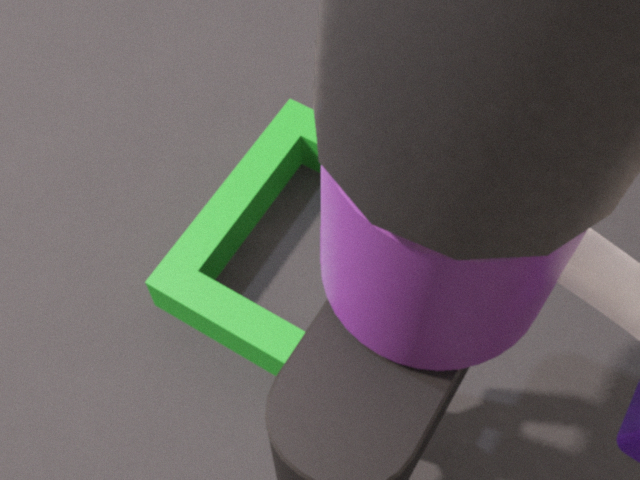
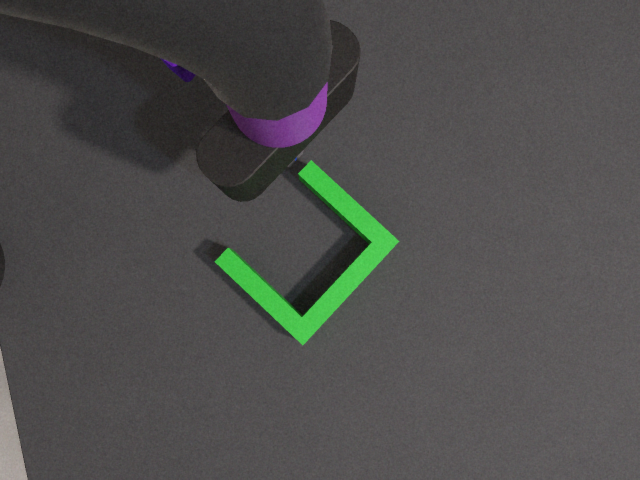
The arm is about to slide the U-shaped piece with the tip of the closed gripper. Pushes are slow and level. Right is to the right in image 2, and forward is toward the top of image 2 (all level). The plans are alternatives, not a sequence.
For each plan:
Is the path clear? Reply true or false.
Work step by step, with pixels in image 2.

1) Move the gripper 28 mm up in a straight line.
Path of the gripper's tip: (291, 156) to (289, 147)
Height above the table: 6 mm to 34 mm
Nothing is in the way.
Answer: true

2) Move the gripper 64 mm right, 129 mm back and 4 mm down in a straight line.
Path of the gripper's tip: (291, 156) to (367, 308)
Height above the table: 6 mm to 2 mm
After 13 mm, a finger hits the U-shaped piece at (311, 160).
Answer: false

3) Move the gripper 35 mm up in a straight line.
Path of the gripper's tip: (291, 156) to (288, 145)
Height above the table: 6 mm to 41 mm
Nothing is in the way.
Answer: true

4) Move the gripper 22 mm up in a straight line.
Path of the gripper's tip: (291, 156) to (289, 149)
Height above the table: 6 mm to 28 mm
Nothing is in the way.
Answer: true
